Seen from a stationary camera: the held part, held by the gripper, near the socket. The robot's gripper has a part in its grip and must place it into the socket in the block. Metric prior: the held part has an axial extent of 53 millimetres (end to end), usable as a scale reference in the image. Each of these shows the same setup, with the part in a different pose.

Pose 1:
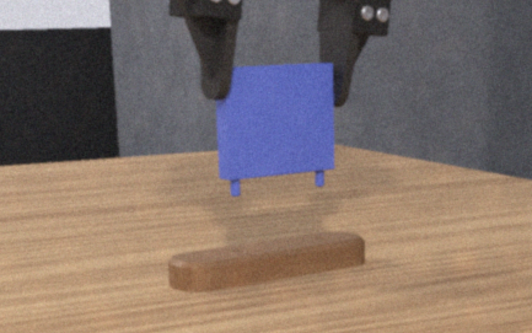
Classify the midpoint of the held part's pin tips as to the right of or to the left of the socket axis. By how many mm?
0.0 mm
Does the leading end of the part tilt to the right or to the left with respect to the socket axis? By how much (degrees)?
Left, 0.1 degrees
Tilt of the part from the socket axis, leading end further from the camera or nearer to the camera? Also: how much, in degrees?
0.0 degrees
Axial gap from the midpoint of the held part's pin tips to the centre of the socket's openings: 23.1 mm

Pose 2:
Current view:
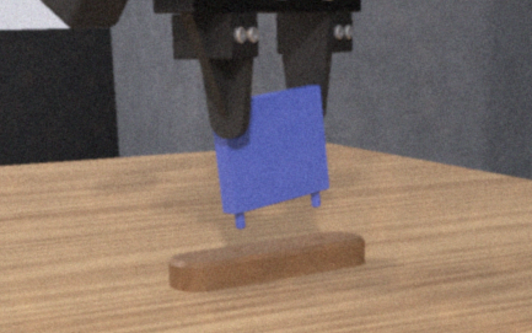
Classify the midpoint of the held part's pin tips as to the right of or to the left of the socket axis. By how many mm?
Right, 0.1 mm
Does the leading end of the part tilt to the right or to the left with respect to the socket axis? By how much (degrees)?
Right, 4.3 degrees
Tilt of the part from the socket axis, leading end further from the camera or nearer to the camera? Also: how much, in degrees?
Further, 2.9 degrees
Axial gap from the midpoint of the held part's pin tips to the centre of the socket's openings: 11.7 mm

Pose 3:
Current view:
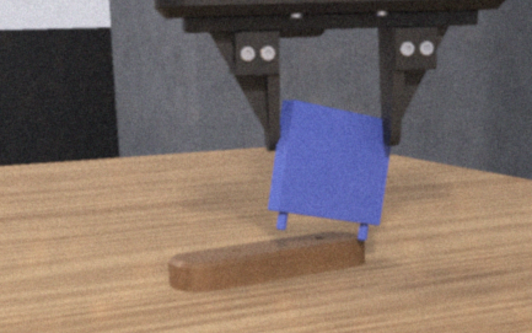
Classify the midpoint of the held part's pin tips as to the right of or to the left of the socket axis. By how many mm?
Right, 18.2 mm
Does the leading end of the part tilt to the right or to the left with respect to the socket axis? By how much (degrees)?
Left, 9.6 degrees
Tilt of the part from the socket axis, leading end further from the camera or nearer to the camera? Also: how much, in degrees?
Nearer, 9.3 degrees
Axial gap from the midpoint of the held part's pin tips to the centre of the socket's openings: 5.3 mm

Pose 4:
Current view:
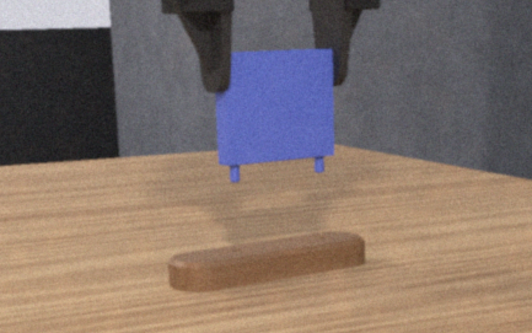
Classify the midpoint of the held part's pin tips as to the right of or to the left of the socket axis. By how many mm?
0.0 mm
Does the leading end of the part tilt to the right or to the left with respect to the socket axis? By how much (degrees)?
0.0 degrees
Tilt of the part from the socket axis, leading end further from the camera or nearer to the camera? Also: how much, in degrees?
0.0 degrees
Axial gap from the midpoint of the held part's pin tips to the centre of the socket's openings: 29.1 mm

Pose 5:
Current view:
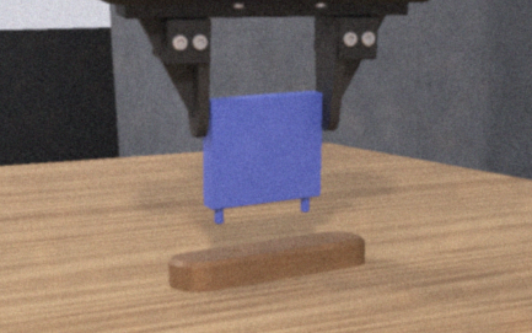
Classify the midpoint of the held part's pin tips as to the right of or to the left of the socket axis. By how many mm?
Left, 7.2 mm
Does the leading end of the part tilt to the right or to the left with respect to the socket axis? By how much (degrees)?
Left, 2.5 degrees
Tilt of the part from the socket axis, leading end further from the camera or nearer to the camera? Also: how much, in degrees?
Further, 5.8 degrees
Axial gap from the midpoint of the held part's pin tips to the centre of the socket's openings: 11.3 mm

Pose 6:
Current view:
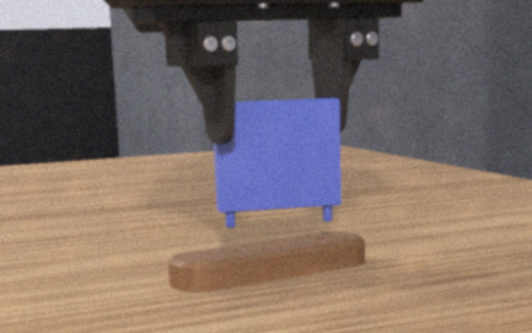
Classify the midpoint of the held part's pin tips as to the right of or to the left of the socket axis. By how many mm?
0.0 mm
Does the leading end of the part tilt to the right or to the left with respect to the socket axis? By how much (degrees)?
Right, 0.1 degrees
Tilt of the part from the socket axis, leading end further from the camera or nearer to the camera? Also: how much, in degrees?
Nearer, 0.1 degrees
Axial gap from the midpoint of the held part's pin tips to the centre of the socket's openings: 8.6 mm

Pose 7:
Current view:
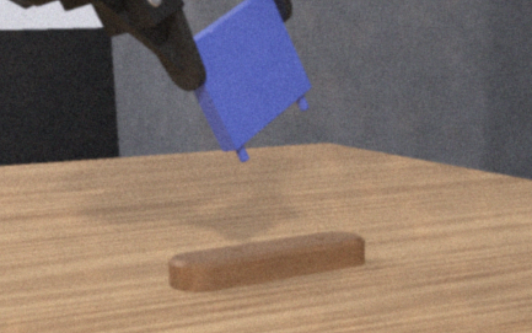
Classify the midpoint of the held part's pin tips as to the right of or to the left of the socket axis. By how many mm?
Left, 0.4 mm
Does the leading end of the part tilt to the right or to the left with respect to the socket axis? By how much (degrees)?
Right, 22.5 degrees
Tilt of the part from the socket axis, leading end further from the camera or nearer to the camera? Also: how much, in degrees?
Further, 13.3 degrees
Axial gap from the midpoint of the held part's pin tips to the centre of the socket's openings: 47.4 mm
